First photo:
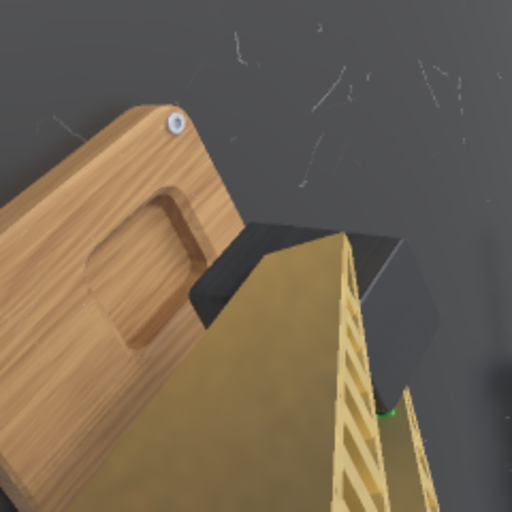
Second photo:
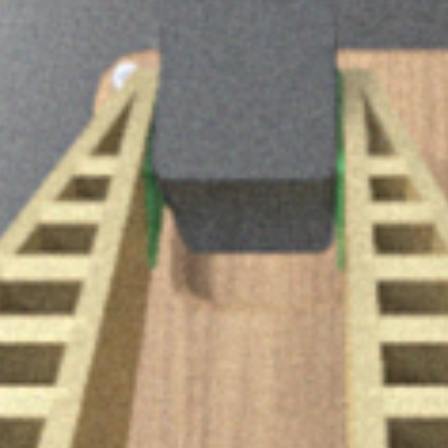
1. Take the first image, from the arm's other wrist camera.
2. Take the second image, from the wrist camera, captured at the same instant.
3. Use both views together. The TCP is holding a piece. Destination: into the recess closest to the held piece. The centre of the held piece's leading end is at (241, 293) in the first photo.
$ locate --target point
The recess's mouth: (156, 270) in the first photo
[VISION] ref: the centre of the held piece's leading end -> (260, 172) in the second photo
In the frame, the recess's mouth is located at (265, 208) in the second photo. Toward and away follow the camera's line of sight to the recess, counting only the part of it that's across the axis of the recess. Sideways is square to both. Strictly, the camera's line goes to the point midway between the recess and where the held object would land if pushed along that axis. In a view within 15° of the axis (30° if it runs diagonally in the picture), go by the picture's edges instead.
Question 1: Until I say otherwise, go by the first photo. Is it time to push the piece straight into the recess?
Yes. It's lined up and straight, so guide it straight in.
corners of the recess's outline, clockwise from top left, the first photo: (84, 268), (172, 185), (218, 272), (140, 360)
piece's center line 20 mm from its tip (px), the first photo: (314, 307)
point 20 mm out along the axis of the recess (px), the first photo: (215, 281)
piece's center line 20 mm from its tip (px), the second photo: (254, 133)
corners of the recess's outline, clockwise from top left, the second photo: (191, 125), (344, 125), (346, 299), (179, 299)
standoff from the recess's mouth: 29 mm
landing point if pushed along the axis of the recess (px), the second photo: (267, 217)
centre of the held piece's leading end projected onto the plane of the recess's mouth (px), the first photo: (153, 276)
